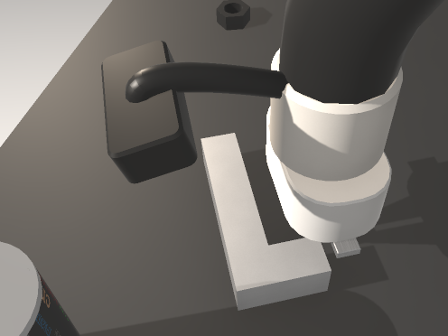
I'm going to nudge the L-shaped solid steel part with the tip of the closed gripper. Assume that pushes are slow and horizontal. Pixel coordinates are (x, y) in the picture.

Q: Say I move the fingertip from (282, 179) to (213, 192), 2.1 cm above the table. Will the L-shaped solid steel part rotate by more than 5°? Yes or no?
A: Yes
